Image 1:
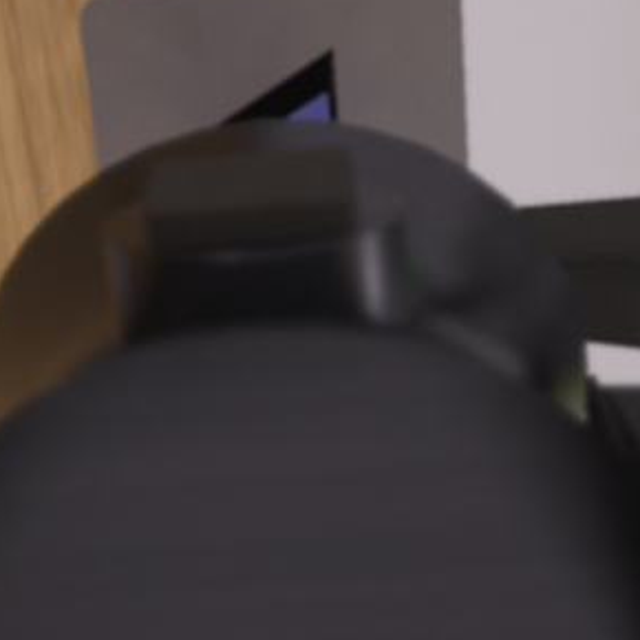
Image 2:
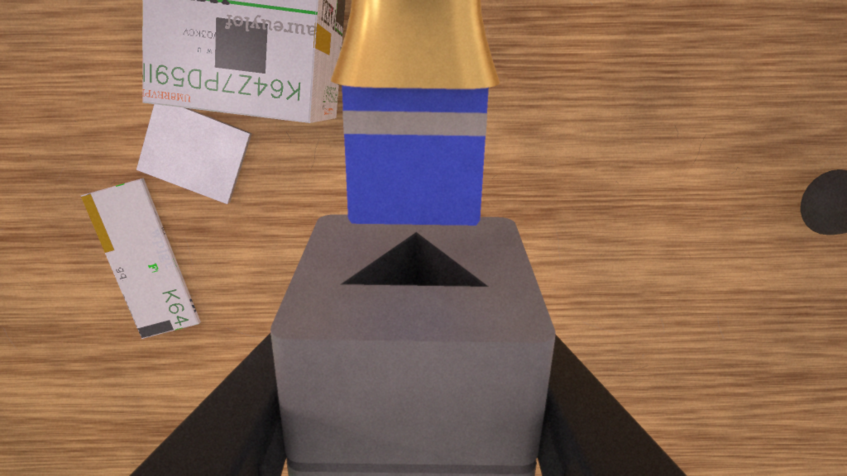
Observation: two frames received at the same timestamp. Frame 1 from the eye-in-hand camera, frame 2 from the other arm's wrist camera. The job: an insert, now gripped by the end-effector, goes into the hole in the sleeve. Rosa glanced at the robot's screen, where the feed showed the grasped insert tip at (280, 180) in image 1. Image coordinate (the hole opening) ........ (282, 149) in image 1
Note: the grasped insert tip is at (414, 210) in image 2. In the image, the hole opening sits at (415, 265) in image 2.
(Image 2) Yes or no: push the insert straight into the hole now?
Yes. It's lined up and straight, so slide it straight in.
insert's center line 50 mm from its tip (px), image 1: (283, 455)
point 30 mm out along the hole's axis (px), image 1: (284, 269)
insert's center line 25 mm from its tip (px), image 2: (416, 20)
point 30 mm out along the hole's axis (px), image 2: (418, 51)
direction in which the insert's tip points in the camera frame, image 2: [-0.02, 0.90, 0.43]
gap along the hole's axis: 8.6 mm
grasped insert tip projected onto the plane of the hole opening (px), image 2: (414, 264)
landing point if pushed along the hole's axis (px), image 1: (280, 151)

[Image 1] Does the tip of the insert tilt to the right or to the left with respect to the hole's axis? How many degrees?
right, 0.1°
